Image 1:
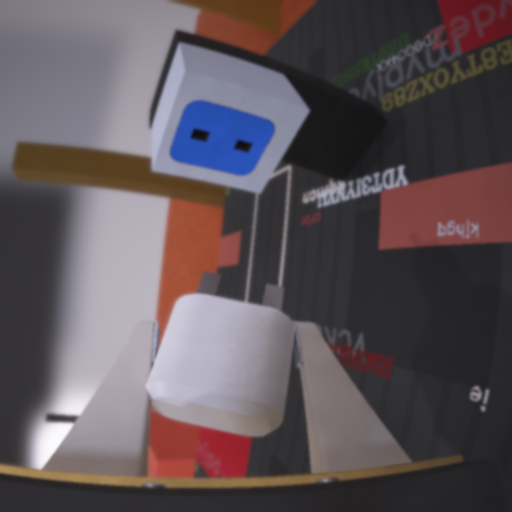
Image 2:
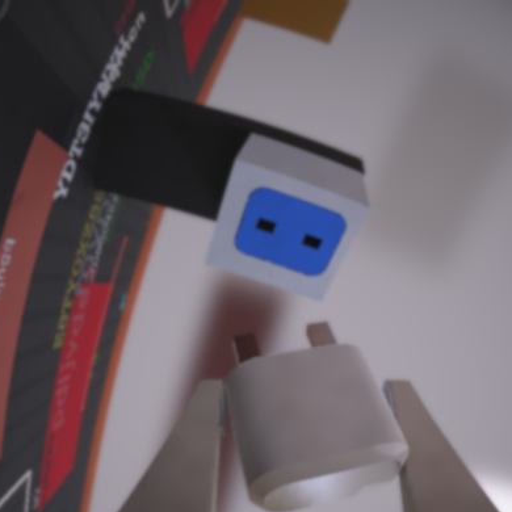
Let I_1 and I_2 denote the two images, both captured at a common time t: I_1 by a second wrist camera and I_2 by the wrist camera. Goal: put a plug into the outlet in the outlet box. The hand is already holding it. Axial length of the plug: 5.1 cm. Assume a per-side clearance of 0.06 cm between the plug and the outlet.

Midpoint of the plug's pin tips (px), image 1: x=243, y=281
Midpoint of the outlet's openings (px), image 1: x=222, y=140
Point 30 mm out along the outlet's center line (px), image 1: x=232, y=177
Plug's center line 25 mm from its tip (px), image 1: x=229, y=340
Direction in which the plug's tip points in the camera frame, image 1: [0.24, -0.81, 0.54]
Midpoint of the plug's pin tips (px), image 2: x=280, y=331
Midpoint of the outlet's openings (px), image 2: x=289, y=233
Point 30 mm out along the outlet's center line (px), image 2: x=283, y=268
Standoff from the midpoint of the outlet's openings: 0.079 m
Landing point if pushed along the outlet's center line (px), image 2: x=296, y=217
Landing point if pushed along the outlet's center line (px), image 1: x=215, y=154
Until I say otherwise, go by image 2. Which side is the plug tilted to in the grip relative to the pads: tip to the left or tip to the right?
Left
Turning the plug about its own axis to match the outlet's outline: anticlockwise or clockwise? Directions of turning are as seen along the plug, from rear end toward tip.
Clockwise
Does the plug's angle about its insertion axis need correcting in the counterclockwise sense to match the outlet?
No.
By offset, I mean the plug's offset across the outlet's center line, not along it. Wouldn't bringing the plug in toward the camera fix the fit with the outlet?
No
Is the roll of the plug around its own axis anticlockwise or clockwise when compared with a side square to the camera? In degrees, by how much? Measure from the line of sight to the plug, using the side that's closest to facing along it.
15° clockwise
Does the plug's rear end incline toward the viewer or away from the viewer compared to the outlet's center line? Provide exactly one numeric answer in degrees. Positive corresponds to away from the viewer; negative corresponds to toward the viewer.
3
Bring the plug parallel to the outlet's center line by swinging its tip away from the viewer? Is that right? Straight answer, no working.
Yes
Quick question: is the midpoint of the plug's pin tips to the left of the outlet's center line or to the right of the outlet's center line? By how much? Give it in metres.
0.002 m right
